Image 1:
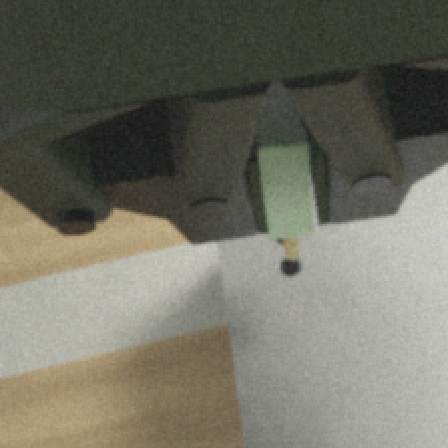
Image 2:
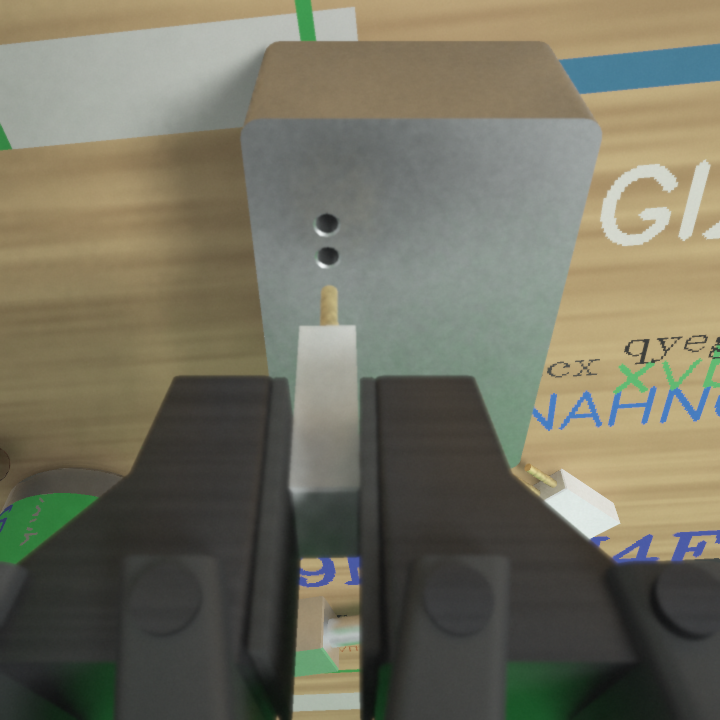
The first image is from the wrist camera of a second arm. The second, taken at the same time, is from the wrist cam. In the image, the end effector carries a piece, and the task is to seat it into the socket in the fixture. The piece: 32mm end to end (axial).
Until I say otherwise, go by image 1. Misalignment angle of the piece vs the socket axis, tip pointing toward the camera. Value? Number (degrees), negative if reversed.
-0.3
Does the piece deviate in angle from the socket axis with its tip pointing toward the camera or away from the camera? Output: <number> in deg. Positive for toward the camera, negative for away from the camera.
-0.3
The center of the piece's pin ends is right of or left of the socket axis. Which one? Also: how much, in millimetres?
1 mm right
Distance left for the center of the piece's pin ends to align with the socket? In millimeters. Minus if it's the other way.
1
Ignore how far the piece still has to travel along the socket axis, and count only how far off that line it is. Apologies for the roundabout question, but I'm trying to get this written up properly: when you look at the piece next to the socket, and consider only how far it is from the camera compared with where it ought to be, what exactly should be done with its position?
Move it farther from the camera
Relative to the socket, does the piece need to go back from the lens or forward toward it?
Back from the lens, 4 mm.
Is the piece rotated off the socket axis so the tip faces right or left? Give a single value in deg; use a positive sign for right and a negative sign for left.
-1.2
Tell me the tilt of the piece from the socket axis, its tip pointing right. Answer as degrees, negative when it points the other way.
-1.2
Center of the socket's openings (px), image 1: (288, 250)
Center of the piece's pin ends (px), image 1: (290, 237)
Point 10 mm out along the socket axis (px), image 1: (282, 214)
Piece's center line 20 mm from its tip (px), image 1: (282, 159)
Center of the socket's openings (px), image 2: (327, 241)
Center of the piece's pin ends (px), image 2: (329, 308)
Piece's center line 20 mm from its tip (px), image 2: (328, 428)
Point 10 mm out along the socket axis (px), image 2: (324, 286)
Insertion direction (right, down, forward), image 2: [0.00, -0.67, 0.74]
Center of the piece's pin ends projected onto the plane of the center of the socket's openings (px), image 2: (331, 263)
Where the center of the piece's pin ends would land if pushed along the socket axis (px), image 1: (294, 271)
